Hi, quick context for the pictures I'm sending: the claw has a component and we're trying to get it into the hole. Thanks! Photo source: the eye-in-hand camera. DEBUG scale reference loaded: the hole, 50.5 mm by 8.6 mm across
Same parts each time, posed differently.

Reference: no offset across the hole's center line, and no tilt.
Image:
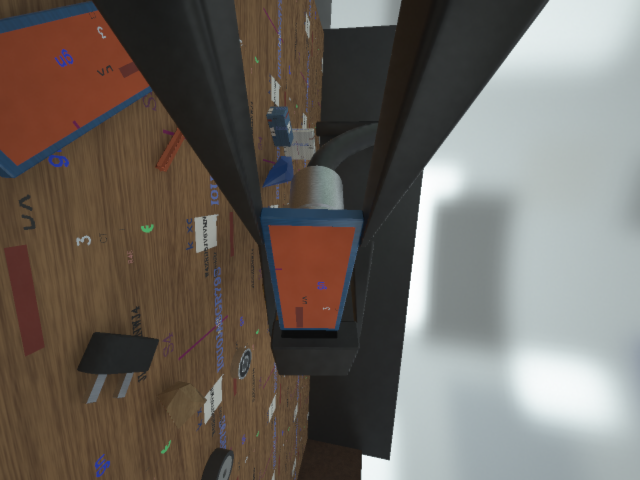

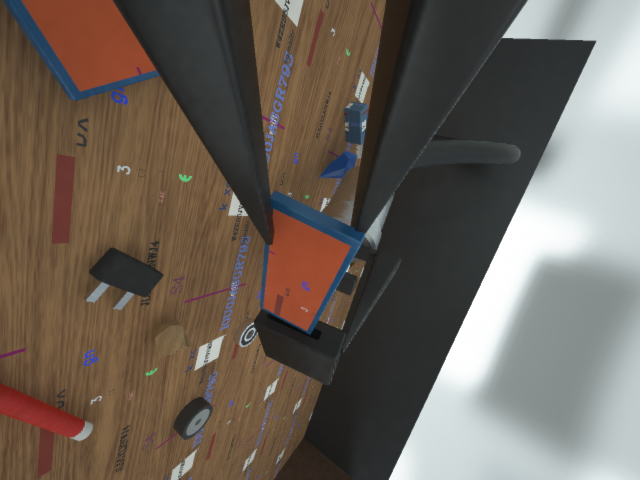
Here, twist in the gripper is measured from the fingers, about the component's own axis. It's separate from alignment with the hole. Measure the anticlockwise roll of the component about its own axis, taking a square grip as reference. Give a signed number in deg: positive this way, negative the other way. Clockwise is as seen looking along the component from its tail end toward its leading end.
-24.2

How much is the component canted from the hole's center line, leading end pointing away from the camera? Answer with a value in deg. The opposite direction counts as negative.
+4.9

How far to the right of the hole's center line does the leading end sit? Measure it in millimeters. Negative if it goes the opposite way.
-6

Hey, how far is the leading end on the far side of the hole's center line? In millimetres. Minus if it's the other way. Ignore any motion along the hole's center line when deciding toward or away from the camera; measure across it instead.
+4
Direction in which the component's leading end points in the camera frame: [-0.21, 0.60, 0.77]

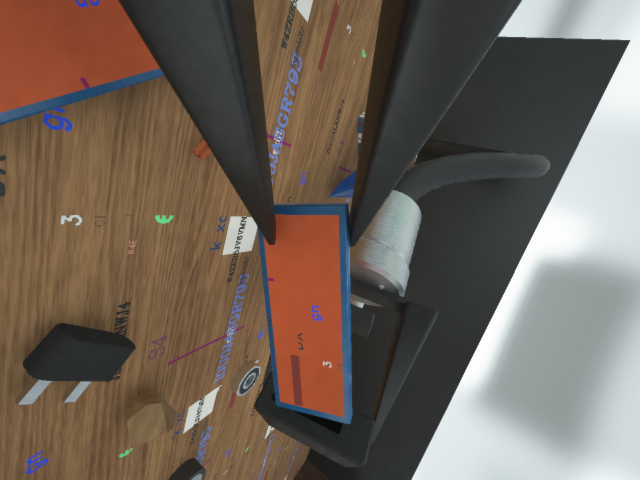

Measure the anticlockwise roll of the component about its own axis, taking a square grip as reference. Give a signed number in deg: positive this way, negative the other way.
-19.2

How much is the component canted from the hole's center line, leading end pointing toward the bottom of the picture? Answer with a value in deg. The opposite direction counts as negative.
+34.4

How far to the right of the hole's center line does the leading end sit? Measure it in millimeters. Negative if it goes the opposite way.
+4

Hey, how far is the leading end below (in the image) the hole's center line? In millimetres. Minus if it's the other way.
+2
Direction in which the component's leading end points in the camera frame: [0.04, 0.97, 0.25]

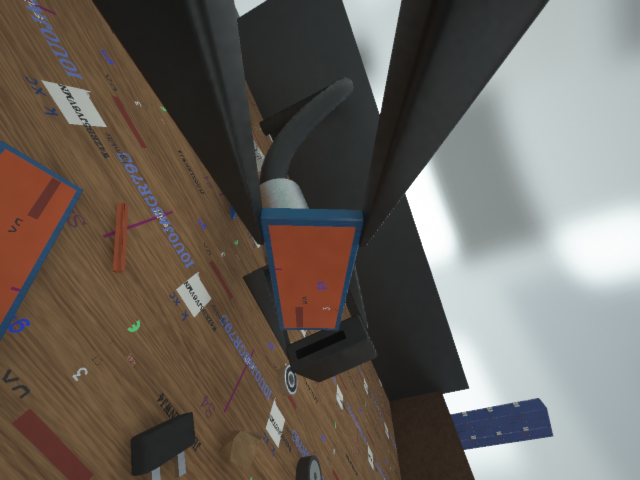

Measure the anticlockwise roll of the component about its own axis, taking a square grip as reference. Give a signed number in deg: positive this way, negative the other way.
0.0

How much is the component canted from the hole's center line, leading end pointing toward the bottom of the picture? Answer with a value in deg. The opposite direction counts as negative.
+7.0

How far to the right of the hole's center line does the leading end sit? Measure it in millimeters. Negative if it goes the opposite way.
0

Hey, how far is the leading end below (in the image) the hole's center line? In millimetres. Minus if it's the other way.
-8
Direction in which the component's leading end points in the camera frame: [-0.04, 0.66, 0.75]

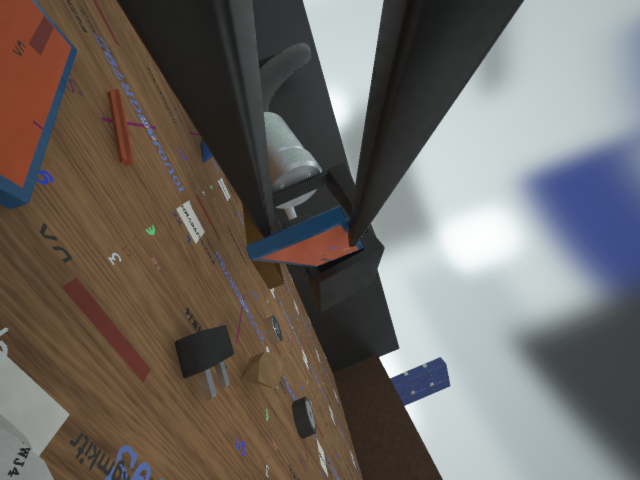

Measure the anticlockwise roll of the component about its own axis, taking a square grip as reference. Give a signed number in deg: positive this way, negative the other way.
+21.8

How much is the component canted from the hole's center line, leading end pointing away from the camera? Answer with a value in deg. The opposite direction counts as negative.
+25.4

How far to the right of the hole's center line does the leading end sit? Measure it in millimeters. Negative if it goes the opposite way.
-4

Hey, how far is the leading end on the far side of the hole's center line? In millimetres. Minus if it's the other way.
-2
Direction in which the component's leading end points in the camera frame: [0.21, 0.13, 0.97]

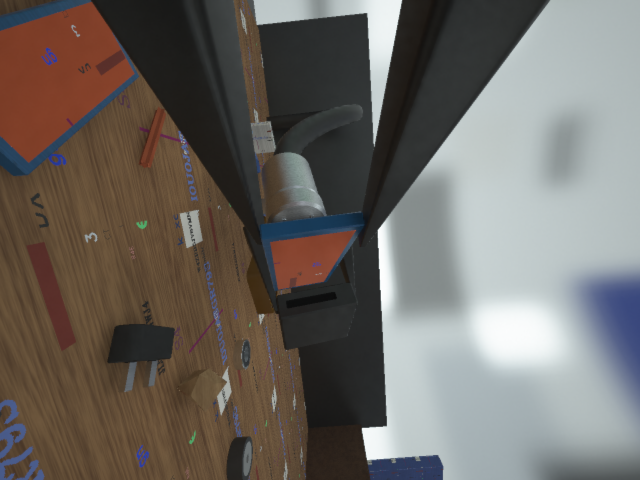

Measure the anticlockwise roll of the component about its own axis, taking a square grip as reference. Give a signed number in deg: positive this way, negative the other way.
+11.7

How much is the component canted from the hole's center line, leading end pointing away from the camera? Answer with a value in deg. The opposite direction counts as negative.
+20.1

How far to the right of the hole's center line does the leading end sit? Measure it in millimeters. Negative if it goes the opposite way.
-11

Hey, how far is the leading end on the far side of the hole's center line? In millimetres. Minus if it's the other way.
+5
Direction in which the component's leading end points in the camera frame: [-0.12, 0.36, 0.93]
